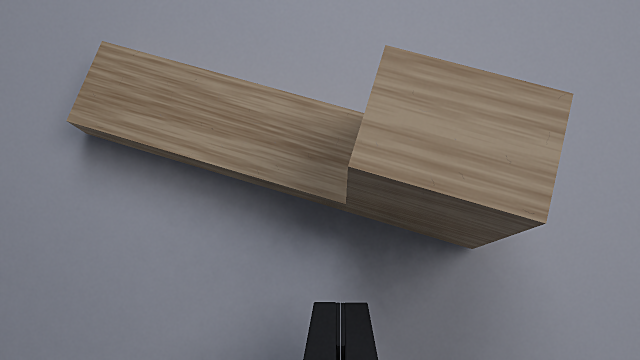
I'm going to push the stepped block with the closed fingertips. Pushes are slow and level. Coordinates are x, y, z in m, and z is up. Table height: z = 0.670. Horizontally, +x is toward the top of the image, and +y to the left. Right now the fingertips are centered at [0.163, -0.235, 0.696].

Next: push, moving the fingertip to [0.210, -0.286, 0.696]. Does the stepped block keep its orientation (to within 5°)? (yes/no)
no

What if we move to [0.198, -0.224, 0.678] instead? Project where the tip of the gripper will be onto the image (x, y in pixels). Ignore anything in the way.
[309, 227]

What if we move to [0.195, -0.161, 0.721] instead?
[86, 217]
